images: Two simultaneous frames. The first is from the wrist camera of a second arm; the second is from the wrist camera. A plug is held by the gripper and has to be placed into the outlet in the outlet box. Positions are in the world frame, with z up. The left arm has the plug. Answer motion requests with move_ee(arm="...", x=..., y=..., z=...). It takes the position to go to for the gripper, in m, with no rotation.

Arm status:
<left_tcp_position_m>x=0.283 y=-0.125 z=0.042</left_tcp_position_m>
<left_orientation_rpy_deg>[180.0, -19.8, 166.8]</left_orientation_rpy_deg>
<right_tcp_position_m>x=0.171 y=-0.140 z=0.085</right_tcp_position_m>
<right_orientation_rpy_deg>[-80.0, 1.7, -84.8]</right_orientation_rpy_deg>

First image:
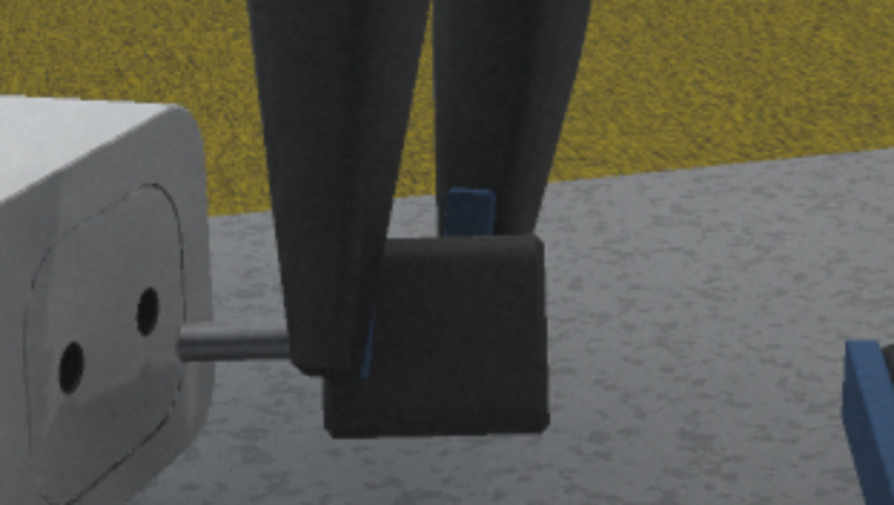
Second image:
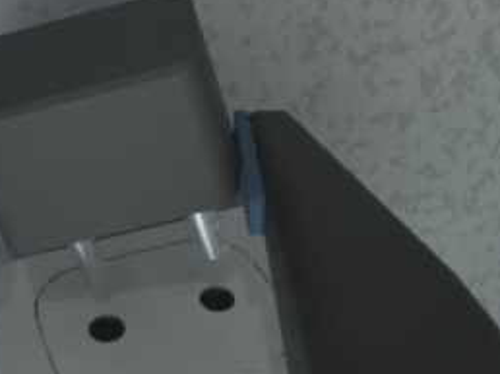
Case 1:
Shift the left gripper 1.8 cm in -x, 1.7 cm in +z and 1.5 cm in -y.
move_ee(arm="left", x=0.265, y=-0.140, z=0.059)
